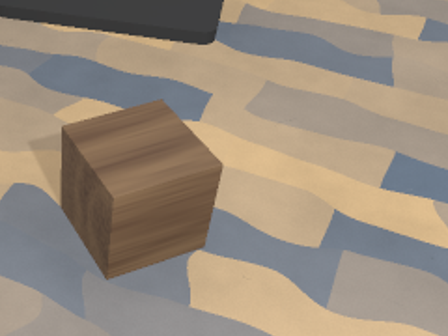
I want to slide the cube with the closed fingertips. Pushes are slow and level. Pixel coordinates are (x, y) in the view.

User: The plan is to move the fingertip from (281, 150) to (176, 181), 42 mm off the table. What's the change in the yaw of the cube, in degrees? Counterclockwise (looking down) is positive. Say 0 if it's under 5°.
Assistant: -30
